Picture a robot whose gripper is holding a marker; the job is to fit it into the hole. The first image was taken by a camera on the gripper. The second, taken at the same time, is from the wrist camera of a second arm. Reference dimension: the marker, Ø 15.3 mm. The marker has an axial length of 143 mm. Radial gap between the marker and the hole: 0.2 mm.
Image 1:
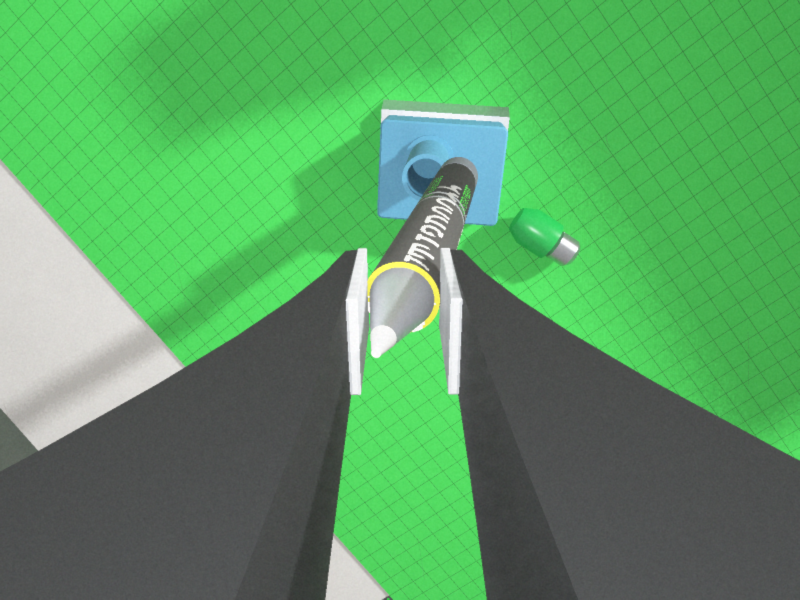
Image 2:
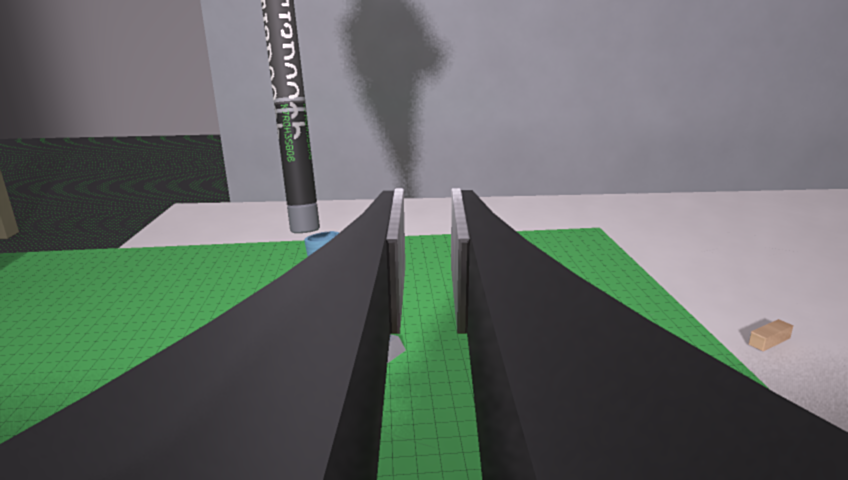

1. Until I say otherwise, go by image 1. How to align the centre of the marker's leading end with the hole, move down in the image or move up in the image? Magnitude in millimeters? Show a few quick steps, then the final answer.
Leading end at (458, 176), hole at (425, 178)
Gap along the axis ≈ 7.2 mm
Pushed straight in, it lands at (458, 172)
Its miss has a component of 5.9 px up in the image
Scale that way ≈ 2.51 px/mm
Offset = 5.9 / 2.51 = 2.4 mm
Final answer: Down, 2.4 mm
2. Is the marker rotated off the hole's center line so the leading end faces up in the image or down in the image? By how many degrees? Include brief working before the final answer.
Leading end at (458, 176)
50 mm back along its center line: (443, 208)
If it were straight, that would be at (460, 207)
The difference has a component of 1.6 px down in the image
At about 3.19 px/mm, that's 1.6 / 3.19 = 0.5 mm
Its rear end leans asin(0.5 / 50) = 1° that way, so its leading end points up in the image
Final answer: Up, 1°
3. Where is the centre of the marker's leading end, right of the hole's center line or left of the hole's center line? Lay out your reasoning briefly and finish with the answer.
Leading end at (458, 176), hole at (425, 178)
Gap along the axis ≈ 7.2 mm
Pushed straight in, it lands at (458, 172)
Its miss has a component of 32.1 px right
Scale that way ≈ 2.5 px/mm
Offset = 32.1 / 2.5 = 12.8 mm
Final answer: Right
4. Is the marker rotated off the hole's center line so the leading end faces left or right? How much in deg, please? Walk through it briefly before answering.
Leading end at (458, 176)
50 mm back along its center line: (443, 208)
If it were straight, that would be at (460, 207)
The difference has a component of 17.7 px left
At about 3.26 px/mm, that's 17.7 / 3.26 = 5.4 mm
Its rear end leans asin(5.4 / 50) = 6° that way, so its leading end points right
Final answer: Right, 6°
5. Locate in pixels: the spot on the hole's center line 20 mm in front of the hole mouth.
(423, 188)
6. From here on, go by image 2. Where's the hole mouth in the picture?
(322, 236)
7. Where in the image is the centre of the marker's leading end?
(305, 230)
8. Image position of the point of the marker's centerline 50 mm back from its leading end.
(293, 132)
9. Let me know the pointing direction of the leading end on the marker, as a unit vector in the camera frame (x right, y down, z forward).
[0.08, 0.98, 0.19]
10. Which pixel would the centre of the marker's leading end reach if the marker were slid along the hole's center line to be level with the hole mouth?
(308, 244)
